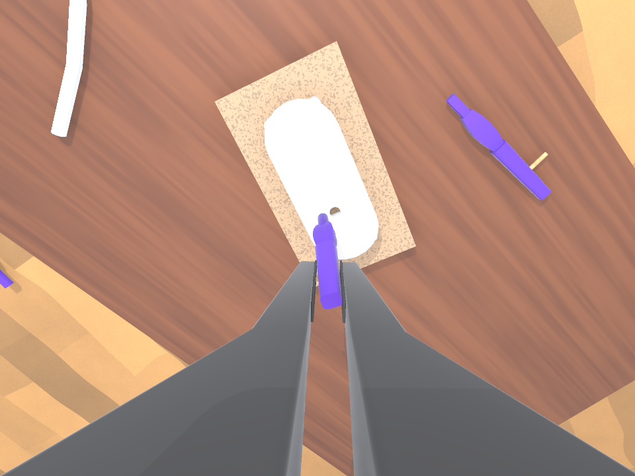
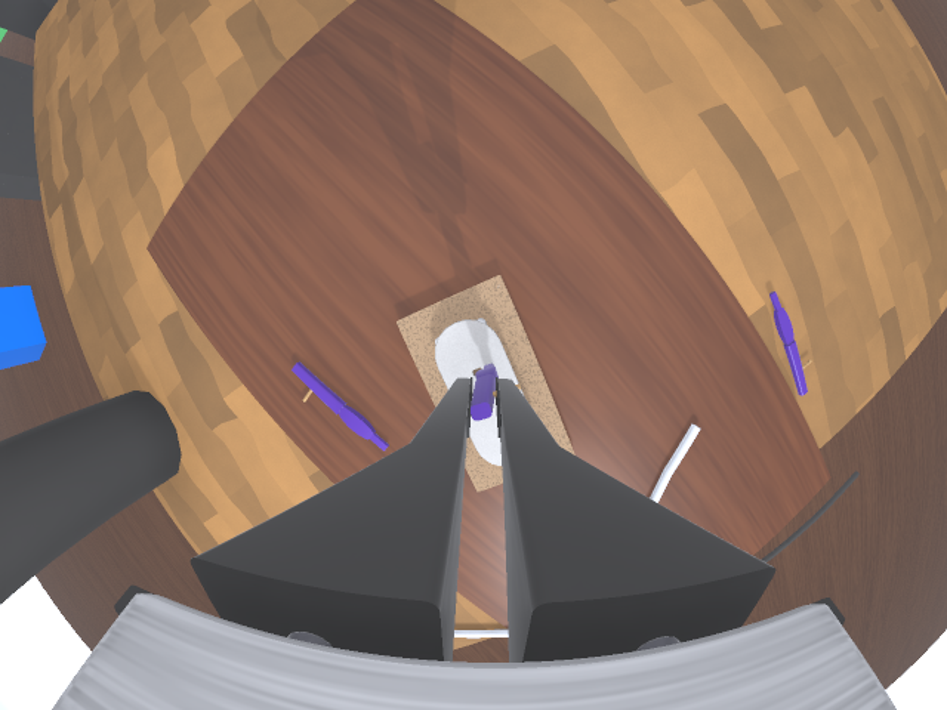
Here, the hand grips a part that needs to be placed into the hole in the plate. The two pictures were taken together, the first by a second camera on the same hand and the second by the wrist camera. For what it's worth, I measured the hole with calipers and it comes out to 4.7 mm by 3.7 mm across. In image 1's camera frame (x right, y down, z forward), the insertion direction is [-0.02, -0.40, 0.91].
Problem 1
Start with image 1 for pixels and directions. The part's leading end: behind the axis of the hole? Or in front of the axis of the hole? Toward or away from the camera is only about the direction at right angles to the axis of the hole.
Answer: Behind
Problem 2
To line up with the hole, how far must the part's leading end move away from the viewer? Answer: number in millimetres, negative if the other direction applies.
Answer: -1.7
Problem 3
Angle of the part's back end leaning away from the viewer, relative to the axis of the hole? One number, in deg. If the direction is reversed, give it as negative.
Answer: 0
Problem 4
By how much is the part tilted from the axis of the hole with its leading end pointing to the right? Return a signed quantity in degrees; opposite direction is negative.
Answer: 0
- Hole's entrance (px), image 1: (335, 212)
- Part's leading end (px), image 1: (322, 217)
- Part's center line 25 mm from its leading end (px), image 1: (325, 242)
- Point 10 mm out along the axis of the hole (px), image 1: (336, 220)
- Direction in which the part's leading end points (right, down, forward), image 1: [-0.02, -0.40, 0.91]
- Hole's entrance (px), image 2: (477, 371)
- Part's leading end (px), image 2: (489, 366)
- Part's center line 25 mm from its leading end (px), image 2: (486, 379)
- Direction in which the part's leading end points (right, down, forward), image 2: [0.07, -0.17, 0.98]
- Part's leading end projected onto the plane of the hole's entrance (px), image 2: (489, 366)
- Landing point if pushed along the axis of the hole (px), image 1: (322, 217)
